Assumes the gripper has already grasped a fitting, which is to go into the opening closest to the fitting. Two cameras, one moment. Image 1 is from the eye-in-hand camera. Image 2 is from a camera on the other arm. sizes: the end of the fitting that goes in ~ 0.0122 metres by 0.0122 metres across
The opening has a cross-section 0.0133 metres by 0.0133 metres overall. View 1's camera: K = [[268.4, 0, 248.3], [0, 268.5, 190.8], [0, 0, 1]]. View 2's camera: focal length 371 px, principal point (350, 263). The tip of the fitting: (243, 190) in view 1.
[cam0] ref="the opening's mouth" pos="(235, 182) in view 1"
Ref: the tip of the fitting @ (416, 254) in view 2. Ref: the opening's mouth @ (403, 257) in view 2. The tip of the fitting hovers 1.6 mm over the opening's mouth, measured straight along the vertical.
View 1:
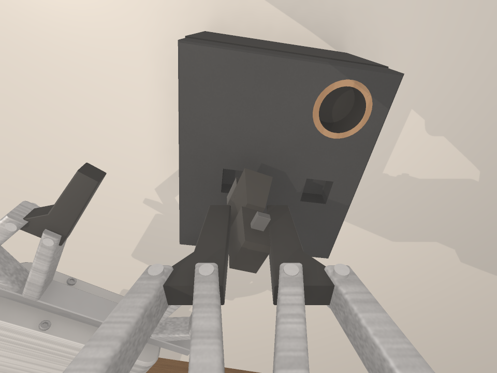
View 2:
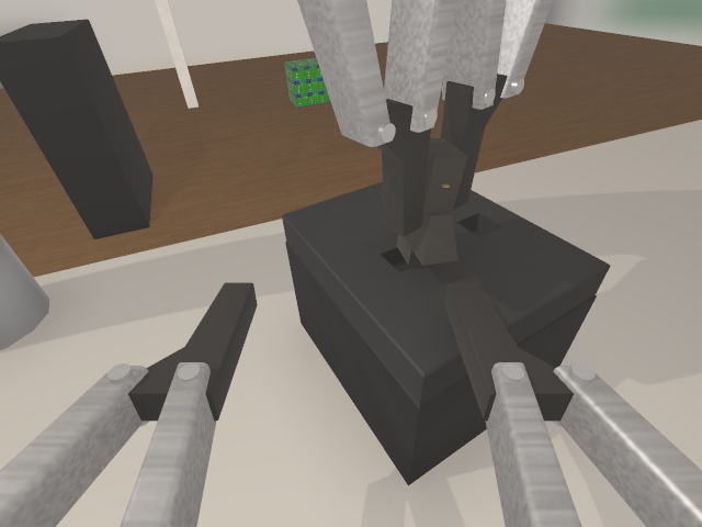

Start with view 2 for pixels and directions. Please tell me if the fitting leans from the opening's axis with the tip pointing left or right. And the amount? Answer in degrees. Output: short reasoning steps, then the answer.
Tip at (416, 254)
30 mm back along its center line: (432, 182)
If it were straight, that would be at (423, 182)
The difference has a component of 9.3 px right
At about 3.08 px/mm, that's 9.3 / 3.08 = 3.0 mm
Its back end leans asin(3.0 / 30) = 6° that way, so its tip points left
So: Left, 6 deg

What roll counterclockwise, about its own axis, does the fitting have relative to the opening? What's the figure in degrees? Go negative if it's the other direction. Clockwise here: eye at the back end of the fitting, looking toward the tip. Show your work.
Across its tip, its midline runs from (402, 255) to (430, 252)
Matched to the opening, that would run from (404, 258) to (428, 250)
So it's rolled about 15° clockwise
So: -15

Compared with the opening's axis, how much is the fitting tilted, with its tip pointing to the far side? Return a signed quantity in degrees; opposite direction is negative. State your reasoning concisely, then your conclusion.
If it were straight, the fitting would be seen about 52° from end-on
It's seen about 54° from end-on
Its back end leans 54 - 52 = 2° to the far side, so its tip points to the near side
So: -2

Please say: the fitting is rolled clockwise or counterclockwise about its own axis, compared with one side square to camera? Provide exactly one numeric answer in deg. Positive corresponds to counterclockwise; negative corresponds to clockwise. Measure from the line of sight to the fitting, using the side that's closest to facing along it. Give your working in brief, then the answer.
Across its tip, its midline runs from (402, 255) to (430, 252)
Square to the camera, that would run from (401, 251) to (432, 257)
So it's rolled about 31° counterclockwise
So: 31

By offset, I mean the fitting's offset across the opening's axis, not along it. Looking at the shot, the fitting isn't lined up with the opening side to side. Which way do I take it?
Left

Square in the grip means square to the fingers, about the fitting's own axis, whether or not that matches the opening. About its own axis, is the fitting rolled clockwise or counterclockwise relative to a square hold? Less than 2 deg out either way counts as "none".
Clockwise
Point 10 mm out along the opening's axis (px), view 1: (234, 193)
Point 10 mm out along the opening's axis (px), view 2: (405, 235)
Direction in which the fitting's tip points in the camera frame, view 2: [-0.06, 0.77, 0.63]
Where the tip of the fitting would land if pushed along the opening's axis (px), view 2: (416, 257)
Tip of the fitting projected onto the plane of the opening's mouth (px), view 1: (243, 188)

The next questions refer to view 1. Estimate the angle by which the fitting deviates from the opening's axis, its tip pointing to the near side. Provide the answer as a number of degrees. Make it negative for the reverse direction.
3

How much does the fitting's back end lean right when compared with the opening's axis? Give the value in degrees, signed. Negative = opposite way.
5

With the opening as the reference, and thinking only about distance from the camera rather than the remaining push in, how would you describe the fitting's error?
Further from the camera than the target

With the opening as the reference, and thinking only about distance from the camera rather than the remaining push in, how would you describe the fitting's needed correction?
Closer to the camera
